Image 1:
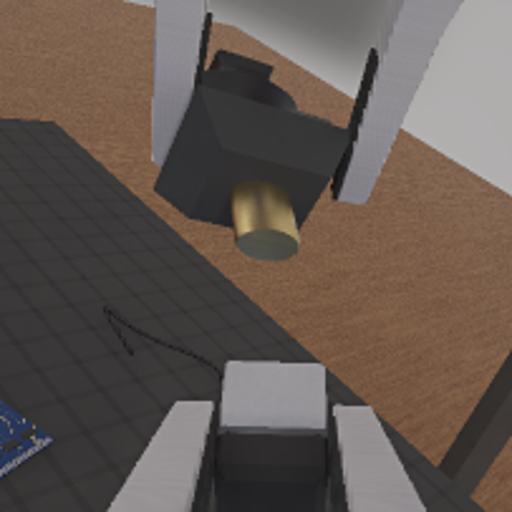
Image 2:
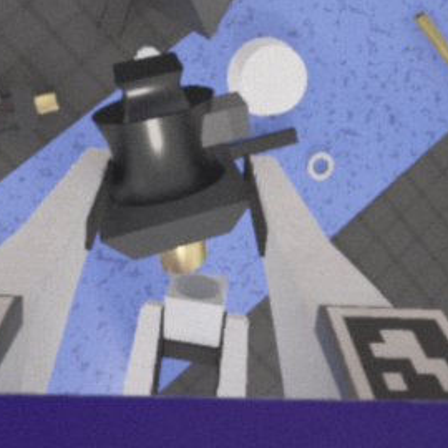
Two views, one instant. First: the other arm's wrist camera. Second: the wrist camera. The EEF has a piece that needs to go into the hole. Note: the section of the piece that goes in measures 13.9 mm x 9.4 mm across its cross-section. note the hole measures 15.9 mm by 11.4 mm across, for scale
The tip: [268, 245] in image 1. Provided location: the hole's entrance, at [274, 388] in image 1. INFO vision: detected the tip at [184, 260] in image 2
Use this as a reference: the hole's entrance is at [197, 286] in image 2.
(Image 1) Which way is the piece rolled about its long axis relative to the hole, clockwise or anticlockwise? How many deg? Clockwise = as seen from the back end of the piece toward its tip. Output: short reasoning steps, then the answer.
Across its tip, its midline runs from [238, 239] to [297, 251]
Matched to the hole, that would run from [236, 248] to [300, 243]
So it's rolled about 22° anticlockwise
Final answer: anticlockwise, 22 degrees
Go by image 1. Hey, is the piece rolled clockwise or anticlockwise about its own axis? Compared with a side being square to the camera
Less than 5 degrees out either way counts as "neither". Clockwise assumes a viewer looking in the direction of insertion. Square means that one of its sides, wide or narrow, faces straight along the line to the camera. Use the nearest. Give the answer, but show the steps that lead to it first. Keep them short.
Across its tip, its midline runs from [238, 239] to [297, 251]
Square to the camera, that would run from [236, 251] to [300, 239]
So it's rolled about 31° anticlockwise
Final answer: anticlockwise
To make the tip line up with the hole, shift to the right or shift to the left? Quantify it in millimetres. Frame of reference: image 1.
right, 2.4 mm
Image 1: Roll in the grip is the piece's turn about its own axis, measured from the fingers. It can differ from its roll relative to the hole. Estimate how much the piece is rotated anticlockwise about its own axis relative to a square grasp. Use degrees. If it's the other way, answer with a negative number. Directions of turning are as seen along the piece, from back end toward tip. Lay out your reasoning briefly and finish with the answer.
Across its tip, its midline runs from [238, 239] to [297, 251]
Square in the fingers, that would run from [236, 244] to [299, 246]
So it's rolled about 13° anticlockwise
Final answer: 13
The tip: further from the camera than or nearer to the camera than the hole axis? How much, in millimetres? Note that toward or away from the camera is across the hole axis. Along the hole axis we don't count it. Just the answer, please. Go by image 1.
nearer, 17.7 mm
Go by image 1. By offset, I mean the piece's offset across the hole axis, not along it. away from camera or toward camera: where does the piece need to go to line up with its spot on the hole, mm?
away from camera, 17.7 mm
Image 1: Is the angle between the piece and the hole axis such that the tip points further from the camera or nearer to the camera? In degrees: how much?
further, 10 degrees
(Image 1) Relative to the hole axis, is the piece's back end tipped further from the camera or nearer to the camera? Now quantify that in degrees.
nearer, 10 degrees
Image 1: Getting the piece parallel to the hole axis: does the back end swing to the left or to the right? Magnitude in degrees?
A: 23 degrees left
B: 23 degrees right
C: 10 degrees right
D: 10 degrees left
C
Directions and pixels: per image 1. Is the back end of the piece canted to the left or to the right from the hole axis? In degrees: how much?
left, 10 degrees
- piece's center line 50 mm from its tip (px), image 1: [241, 102]
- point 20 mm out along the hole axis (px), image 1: [276, 319]
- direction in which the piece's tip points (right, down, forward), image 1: [0.16, 0.71, -0.68]
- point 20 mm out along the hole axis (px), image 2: [201, 232]
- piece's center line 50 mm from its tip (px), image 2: [154, 105]
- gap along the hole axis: 22.2 mm
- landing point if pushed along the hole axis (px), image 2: [179, 326]
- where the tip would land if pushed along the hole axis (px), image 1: [264, 318]
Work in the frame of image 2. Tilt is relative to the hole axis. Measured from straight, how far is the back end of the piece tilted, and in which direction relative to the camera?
9°, toward the camera
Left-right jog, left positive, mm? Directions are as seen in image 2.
-4.6 mm
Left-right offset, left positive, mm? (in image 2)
4.6 mm
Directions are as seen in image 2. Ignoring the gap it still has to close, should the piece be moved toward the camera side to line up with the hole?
No
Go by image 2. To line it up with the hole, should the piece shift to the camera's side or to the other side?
the other side
